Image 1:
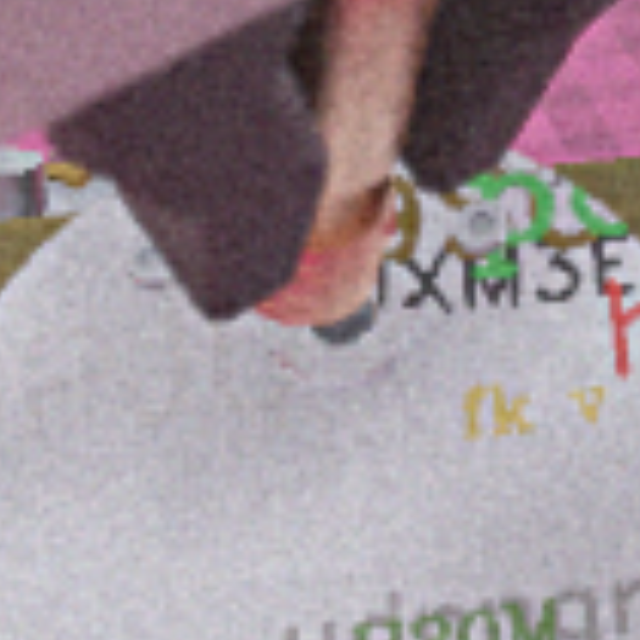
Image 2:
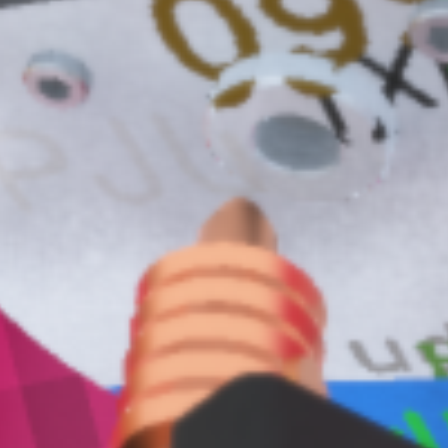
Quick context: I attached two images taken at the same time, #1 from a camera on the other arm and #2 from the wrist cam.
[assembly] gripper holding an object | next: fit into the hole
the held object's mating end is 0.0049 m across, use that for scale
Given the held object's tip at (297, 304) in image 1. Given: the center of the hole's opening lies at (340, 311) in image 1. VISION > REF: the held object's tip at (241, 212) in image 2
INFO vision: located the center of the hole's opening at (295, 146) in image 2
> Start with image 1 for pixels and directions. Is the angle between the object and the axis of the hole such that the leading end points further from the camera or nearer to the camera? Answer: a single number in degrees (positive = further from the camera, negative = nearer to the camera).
-3
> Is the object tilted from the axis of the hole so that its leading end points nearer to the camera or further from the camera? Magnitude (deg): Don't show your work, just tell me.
3 degrees nearer
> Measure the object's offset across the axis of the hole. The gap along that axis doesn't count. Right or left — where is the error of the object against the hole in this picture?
Left
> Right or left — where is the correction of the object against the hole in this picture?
Right
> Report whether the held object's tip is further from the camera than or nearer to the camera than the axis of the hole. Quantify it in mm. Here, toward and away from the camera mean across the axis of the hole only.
0.1 mm nearer
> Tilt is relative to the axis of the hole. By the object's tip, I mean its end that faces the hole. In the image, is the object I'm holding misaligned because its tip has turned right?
No
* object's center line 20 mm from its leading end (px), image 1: (316, 189)
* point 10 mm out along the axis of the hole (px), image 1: (331, 269)
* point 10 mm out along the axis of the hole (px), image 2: (267, 273)
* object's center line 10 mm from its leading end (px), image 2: (227, 334)
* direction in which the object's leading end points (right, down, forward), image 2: [0.17, -0.59, 0.79]
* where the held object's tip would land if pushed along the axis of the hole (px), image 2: (254, 156)
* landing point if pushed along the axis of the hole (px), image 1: (302, 322)
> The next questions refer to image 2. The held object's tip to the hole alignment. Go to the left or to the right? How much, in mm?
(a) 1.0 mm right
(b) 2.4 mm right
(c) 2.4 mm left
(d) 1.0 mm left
b
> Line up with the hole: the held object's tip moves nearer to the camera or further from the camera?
nearer
